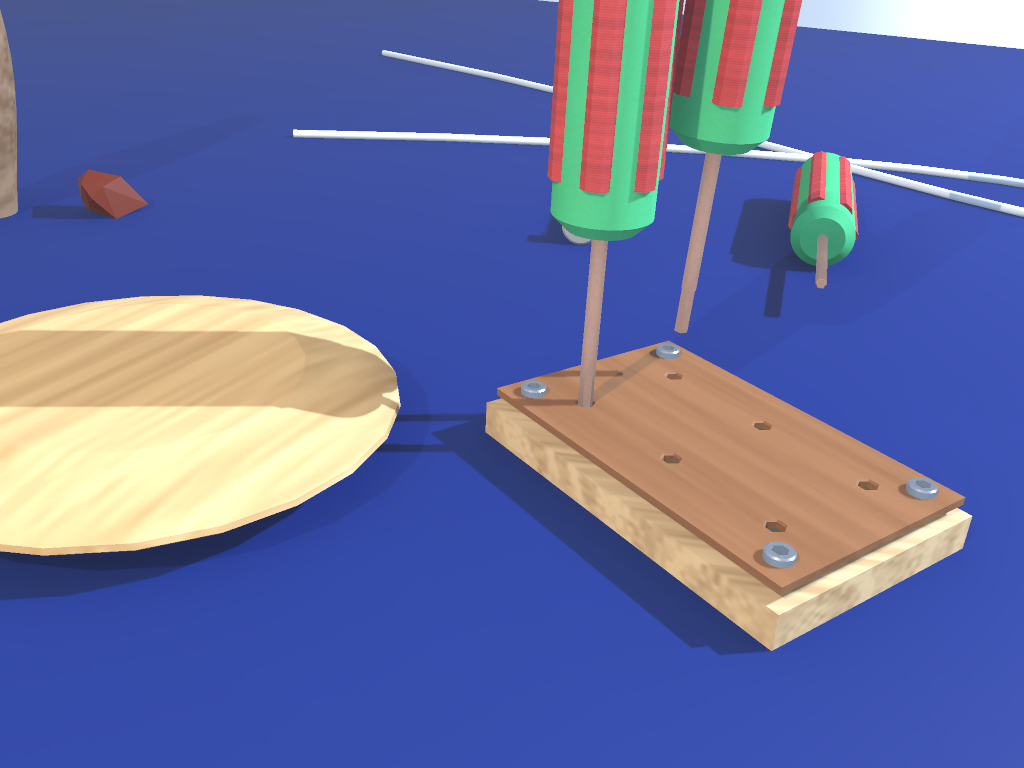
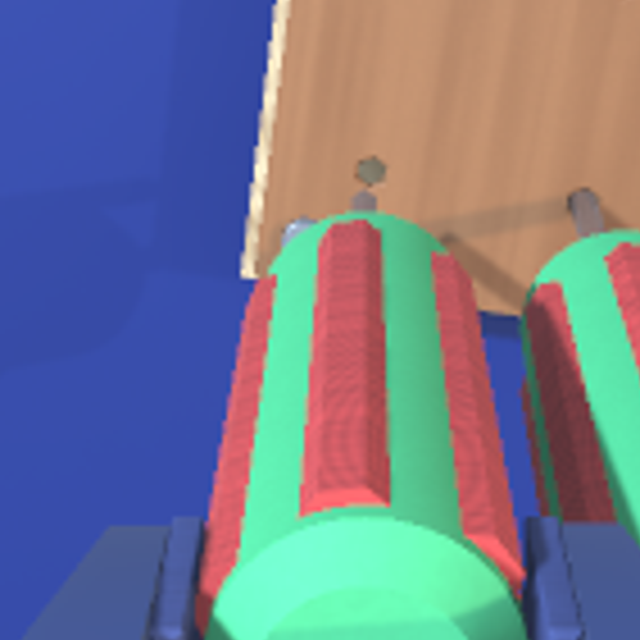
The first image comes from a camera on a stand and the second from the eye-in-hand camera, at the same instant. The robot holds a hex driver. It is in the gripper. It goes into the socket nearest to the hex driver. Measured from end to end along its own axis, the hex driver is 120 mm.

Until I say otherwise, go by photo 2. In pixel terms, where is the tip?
(364, 202)
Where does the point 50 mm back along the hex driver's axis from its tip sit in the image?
(364, 335)
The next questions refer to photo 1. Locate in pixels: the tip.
(680, 330)
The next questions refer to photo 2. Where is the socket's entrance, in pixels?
(371, 173)
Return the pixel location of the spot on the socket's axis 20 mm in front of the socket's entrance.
(371, 226)
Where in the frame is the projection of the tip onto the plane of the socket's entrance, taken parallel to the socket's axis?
(364, 175)
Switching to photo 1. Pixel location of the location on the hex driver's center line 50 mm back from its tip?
(724, 99)
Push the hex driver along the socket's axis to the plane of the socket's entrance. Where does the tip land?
(675, 374)
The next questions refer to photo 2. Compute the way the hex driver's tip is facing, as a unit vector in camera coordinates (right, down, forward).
[0.01, -0.38, 0.93]
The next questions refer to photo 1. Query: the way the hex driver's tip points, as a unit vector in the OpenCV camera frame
[-0.08, 0.87, 0.49]
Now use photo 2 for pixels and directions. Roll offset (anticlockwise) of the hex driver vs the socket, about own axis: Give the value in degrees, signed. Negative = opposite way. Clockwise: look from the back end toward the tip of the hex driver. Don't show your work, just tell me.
9
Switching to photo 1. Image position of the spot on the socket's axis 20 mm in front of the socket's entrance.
(684, 291)
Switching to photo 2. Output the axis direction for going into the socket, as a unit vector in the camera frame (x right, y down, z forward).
[0.02, -0.43, 0.90]
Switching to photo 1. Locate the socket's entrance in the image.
(673, 375)
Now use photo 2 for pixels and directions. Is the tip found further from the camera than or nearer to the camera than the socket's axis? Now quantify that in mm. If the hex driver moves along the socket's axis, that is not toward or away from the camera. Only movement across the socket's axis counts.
further, 0.3 mm
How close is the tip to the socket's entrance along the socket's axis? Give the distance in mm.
10.5 mm
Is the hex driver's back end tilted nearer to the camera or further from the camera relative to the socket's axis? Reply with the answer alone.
nearer
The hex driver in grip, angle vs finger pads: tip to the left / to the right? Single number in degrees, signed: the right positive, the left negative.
0
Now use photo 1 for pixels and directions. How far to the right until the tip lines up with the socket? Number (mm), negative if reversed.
-0.2
